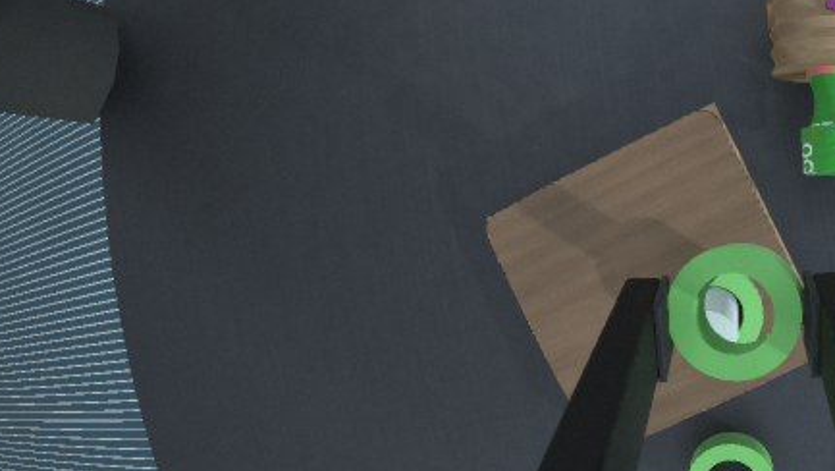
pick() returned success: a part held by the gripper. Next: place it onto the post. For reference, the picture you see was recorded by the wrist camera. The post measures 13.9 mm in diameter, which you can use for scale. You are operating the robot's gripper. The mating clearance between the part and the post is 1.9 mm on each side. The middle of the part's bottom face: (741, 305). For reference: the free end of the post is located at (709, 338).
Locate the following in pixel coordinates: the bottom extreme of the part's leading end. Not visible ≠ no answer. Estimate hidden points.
(742, 367)
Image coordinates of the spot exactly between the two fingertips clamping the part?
(737, 308)
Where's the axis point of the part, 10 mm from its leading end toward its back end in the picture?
(735, 312)
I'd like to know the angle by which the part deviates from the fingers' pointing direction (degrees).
16
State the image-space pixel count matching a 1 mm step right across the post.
4.0
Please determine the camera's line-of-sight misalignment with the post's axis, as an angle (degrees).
12
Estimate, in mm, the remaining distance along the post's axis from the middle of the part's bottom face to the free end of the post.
Hard to tell when looking along the axis: probably 2 to 20 mm. A look from the side would settle it.
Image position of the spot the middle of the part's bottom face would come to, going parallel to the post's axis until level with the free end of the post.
(741, 299)
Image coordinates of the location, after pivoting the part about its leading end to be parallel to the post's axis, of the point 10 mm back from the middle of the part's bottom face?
(742, 312)
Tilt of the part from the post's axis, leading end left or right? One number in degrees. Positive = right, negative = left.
9
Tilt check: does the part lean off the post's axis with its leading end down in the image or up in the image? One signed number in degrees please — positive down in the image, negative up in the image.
0
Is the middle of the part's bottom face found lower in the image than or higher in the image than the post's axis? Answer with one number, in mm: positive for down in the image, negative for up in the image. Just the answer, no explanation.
-9.7
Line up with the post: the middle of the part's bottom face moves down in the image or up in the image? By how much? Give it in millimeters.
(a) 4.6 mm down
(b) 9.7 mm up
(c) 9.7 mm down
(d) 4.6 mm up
c
